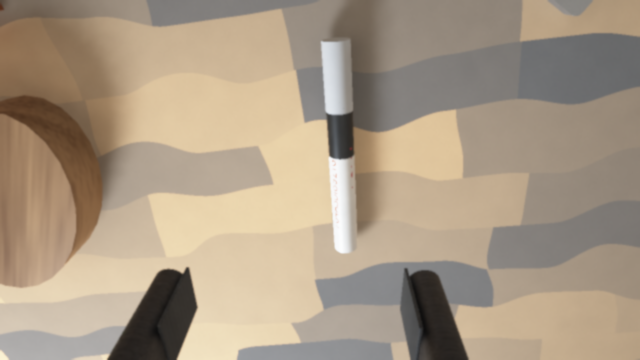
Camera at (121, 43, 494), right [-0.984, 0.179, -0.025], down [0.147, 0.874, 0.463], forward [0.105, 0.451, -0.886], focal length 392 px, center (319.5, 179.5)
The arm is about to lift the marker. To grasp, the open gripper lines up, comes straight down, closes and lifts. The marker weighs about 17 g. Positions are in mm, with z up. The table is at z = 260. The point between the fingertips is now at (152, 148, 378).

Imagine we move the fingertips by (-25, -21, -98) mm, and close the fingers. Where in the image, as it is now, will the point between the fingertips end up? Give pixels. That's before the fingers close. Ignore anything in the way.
(344, 137)

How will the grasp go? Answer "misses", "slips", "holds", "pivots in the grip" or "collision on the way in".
misses

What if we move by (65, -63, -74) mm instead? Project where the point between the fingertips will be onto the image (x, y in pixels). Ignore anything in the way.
(157, 106)

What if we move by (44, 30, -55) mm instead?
(238, 267)

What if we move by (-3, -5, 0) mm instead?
(301, 277)

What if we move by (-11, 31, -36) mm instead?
(336, 281)

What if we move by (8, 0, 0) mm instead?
(276, 290)

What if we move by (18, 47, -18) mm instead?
(282, 338)

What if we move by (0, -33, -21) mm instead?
(284, 190)

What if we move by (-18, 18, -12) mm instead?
(348, 294)
